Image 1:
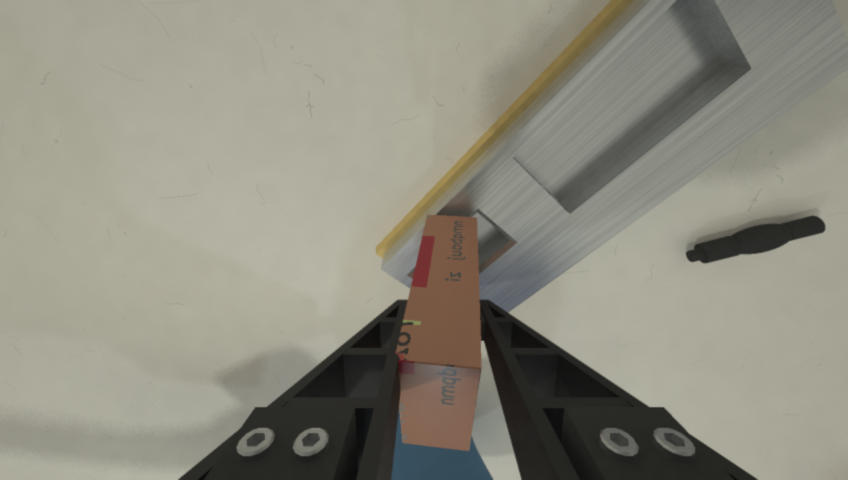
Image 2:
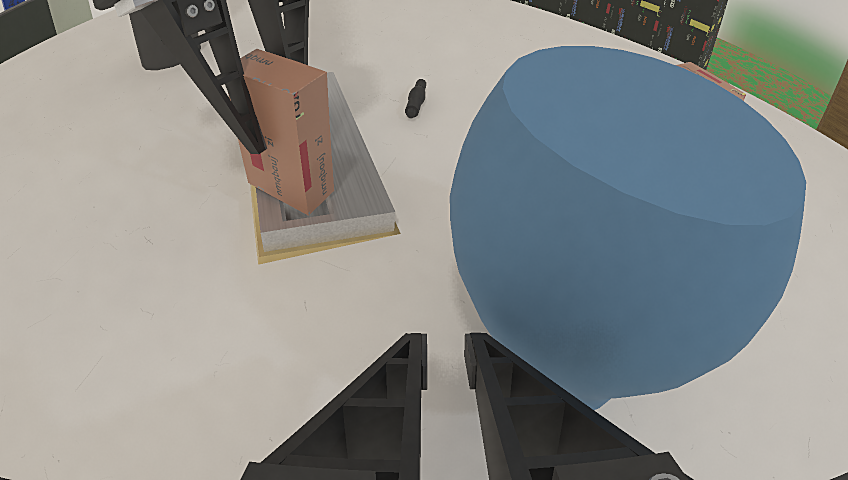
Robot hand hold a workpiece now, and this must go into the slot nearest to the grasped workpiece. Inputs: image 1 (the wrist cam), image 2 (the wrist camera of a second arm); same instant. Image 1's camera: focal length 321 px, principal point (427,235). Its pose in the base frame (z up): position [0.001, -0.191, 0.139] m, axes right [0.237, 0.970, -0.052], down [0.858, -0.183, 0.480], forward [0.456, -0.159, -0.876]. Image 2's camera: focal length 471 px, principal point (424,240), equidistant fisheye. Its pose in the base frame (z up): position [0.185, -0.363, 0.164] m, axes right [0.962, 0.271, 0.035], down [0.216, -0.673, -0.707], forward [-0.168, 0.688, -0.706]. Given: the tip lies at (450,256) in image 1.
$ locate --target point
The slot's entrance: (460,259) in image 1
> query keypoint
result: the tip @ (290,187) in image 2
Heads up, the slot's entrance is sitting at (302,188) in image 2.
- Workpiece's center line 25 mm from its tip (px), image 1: (446,296)
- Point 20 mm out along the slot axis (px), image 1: (464,288)
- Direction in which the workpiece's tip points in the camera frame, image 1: [0.11, -0.55, 0.83]
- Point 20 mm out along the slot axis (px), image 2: (299,155)
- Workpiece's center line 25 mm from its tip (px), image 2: (284,148)
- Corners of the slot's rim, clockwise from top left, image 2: (277,168), (316,162), (329,211), (286,218)
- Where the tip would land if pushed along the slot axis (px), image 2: (290,190)
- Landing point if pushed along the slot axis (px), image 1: (449,252)

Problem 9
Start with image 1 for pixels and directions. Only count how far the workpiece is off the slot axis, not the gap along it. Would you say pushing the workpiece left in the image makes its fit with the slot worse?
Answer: Yes

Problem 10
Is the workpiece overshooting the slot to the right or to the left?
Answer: left

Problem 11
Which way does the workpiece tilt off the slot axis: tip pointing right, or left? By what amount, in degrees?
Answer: 7 degrees right

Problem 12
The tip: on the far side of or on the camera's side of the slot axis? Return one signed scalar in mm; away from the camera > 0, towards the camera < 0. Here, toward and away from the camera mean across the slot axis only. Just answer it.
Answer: -4

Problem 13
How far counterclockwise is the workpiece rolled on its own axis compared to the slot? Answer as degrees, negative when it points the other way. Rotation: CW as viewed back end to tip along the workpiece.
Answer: 41

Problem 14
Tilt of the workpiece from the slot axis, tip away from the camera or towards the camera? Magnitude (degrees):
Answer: 2 degrees towards

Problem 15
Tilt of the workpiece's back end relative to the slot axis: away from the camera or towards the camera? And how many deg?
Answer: 2 degrees away
